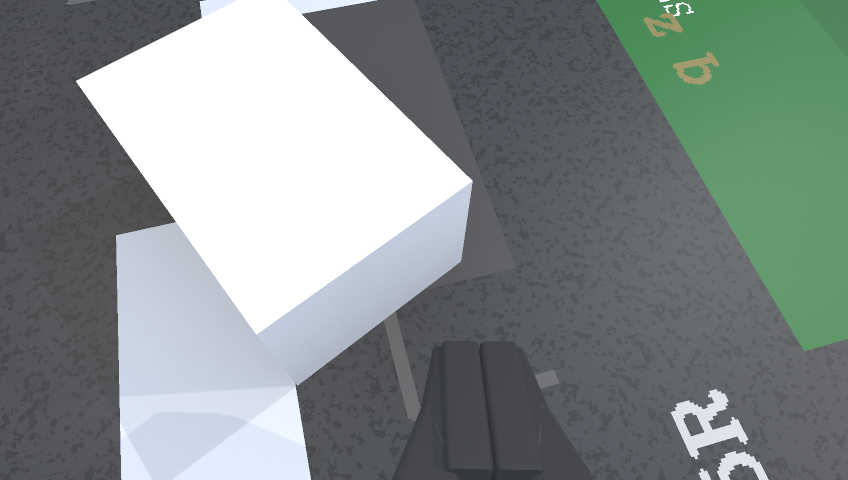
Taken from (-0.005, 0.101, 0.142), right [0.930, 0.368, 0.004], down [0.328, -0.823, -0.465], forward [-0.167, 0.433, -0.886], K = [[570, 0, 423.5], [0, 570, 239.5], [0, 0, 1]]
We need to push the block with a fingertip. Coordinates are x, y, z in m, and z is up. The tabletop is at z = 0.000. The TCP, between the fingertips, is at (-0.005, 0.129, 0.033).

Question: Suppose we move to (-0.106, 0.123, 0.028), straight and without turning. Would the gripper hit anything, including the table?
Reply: Yes.

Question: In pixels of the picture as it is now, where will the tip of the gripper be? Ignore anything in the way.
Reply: (38, 244)

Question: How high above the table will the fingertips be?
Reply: 0.028 m

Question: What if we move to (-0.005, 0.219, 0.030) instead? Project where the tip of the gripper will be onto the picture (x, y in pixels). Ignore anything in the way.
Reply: (587, 68)

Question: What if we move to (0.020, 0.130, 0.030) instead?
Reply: (601, 429)

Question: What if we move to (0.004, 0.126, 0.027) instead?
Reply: (510, 418)

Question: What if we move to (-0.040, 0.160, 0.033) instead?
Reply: (374, 196)

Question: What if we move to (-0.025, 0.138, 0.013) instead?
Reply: (401, 336)

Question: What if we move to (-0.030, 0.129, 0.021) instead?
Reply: (358, 354)

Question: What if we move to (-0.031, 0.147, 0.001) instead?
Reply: (394, 310)
